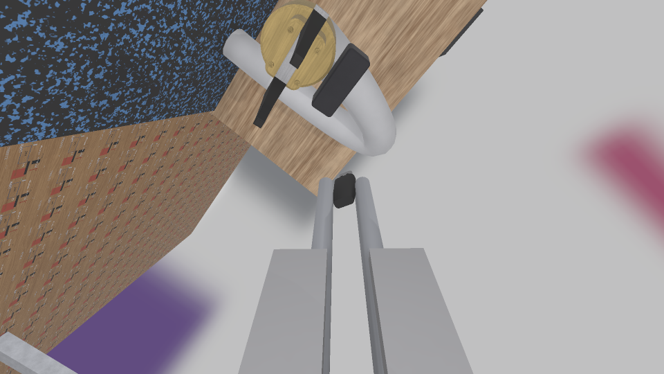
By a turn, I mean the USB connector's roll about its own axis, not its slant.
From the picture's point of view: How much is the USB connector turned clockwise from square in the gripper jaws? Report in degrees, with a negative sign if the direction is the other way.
-25
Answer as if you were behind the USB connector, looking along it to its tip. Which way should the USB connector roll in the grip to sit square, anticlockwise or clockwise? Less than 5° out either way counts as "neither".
clockwise
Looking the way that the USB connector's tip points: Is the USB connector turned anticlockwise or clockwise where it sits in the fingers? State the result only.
anticlockwise
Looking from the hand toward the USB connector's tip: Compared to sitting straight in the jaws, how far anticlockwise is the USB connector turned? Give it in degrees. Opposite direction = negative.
25
